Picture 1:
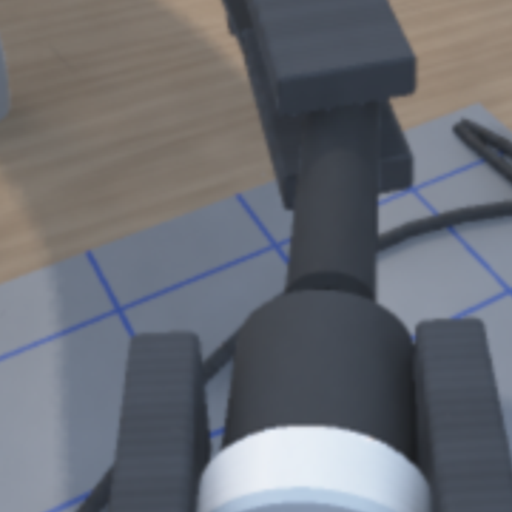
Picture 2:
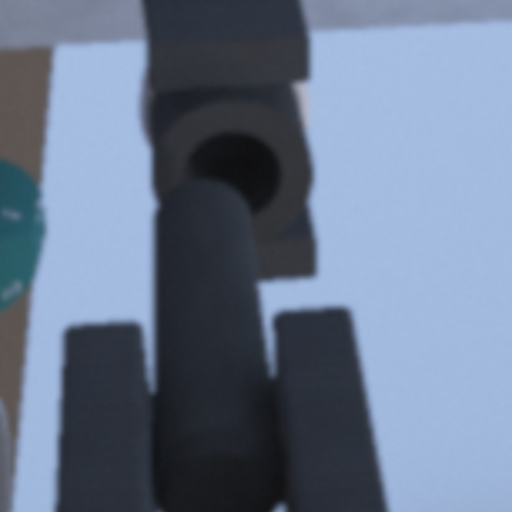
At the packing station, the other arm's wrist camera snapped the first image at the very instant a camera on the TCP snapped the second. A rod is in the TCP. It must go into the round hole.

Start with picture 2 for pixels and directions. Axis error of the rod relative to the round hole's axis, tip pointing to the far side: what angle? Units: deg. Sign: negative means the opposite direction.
0
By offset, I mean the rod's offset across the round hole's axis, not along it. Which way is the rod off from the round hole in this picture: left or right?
left
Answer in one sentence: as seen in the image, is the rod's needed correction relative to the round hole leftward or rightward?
Its needed correction is rightward.
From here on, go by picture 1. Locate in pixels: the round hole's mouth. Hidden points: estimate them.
(325, 351)
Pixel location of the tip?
(329, 312)
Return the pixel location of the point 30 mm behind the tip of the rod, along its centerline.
(340, 141)
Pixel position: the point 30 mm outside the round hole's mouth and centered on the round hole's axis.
(338, 162)
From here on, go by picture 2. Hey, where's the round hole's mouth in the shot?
(232, 176)
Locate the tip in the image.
(200, 217)
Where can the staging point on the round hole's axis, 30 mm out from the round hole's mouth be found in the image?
(250, 327)
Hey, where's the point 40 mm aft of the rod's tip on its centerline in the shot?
(217, 466)
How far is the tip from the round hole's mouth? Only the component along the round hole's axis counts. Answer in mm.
8.7 mm
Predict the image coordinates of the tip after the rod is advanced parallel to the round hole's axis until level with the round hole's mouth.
(198, 179)
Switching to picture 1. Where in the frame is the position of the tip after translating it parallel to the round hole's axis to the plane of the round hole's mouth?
(325, 375)
